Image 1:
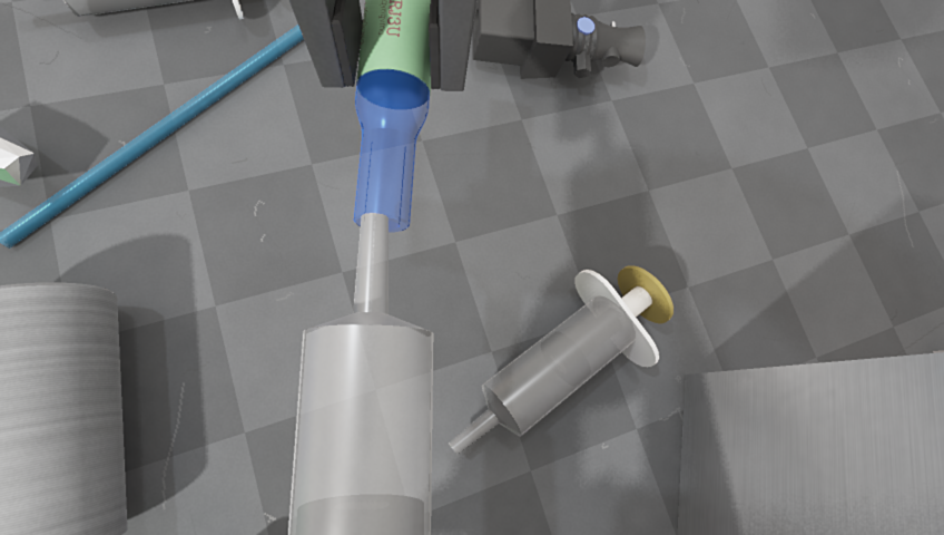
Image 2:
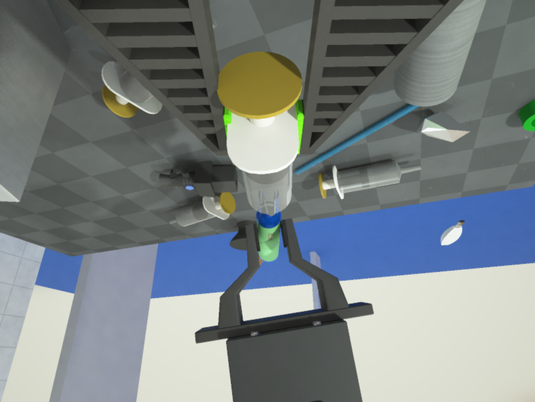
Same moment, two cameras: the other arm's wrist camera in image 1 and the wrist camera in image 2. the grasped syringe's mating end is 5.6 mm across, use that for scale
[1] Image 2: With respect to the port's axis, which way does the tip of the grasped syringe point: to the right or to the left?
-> right
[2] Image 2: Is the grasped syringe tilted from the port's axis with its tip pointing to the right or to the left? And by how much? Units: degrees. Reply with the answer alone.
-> right, 3 degrees
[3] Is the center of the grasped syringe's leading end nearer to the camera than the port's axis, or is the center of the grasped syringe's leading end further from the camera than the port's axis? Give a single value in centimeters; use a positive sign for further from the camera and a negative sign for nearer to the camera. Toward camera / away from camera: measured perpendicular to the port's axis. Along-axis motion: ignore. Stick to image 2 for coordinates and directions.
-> -1.21
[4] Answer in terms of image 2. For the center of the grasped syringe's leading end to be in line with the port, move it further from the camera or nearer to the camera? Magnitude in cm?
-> further, 1.21 cm
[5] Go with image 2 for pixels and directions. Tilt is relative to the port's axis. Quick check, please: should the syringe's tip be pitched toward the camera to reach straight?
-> Yes
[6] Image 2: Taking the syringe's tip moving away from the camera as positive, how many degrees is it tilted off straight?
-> 2°
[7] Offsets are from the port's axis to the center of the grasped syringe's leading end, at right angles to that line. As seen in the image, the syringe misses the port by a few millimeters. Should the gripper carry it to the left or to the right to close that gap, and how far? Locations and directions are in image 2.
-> To the left, 1.3 mm
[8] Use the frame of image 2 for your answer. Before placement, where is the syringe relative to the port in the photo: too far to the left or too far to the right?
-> It's too far to the right.
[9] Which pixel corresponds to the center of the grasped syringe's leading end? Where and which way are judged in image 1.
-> [374, 217]
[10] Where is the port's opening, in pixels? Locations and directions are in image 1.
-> [381, 224]
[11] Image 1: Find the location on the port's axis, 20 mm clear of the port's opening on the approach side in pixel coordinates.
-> [372, 328]
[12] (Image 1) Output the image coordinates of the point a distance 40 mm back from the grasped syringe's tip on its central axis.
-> [363, 471]
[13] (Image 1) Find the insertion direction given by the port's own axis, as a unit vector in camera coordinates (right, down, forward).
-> [0.05, -0.97, 0.23]
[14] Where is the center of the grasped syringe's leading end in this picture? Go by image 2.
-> [271, 211]
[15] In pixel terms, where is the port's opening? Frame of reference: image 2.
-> [268, 193]
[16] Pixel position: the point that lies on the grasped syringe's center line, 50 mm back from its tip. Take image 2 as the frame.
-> [265, 156]
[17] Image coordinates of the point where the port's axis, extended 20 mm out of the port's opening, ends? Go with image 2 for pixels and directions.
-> [268, 172]
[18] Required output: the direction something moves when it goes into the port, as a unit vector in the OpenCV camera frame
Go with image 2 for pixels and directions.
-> [0.00, 0.47, 0.88]
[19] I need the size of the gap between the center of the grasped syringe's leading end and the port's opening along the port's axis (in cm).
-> 0.26 cm
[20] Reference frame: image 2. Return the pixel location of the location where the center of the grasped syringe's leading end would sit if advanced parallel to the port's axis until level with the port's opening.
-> [271, 214]
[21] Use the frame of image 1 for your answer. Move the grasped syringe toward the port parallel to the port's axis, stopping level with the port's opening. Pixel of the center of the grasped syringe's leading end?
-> [376, 202]
